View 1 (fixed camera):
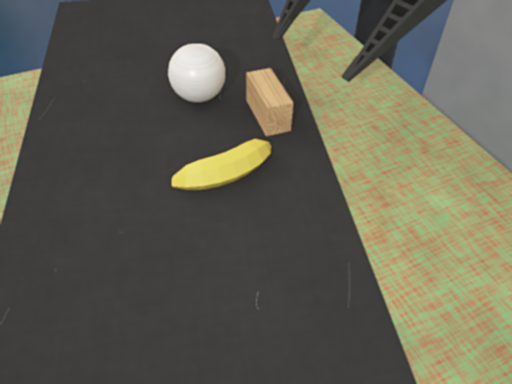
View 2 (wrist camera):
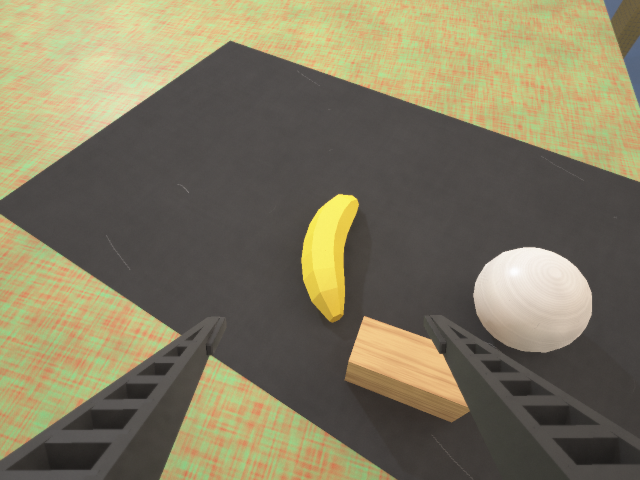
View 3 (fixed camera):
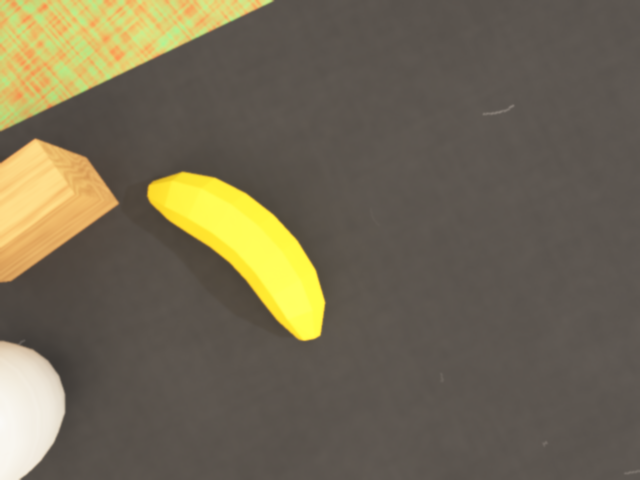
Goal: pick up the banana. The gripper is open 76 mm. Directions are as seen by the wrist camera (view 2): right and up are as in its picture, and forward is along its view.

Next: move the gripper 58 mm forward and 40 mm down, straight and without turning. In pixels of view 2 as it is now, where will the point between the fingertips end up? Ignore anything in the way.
(323, 373)

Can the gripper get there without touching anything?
No

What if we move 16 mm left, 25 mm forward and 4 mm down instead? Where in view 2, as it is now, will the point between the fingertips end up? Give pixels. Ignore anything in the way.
(290, 319)

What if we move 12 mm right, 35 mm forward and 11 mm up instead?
(349, 281)
